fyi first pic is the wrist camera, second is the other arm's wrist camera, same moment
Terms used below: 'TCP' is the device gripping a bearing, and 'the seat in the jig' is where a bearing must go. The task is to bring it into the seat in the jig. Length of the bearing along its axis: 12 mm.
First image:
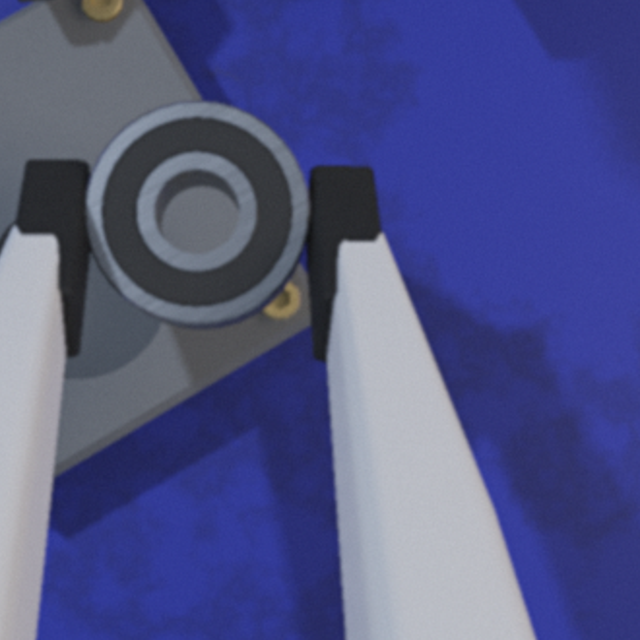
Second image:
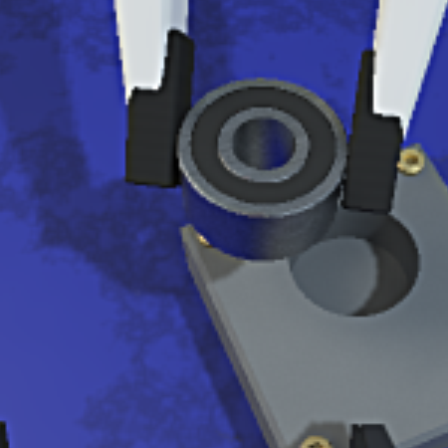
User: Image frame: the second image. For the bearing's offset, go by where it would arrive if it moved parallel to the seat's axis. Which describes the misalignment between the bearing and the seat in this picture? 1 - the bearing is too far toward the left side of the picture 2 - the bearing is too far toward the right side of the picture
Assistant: 1
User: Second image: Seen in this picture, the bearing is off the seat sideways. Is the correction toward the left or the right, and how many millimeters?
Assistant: Toward the right, 18.1 mm
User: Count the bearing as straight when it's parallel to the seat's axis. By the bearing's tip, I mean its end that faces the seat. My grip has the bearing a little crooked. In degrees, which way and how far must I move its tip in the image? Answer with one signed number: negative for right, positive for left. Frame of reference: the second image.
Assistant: -3°
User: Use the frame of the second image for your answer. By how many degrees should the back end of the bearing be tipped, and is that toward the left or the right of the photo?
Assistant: 3°, toward the left.
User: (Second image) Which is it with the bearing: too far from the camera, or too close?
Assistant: Too close to the camera, 5.0 mm.
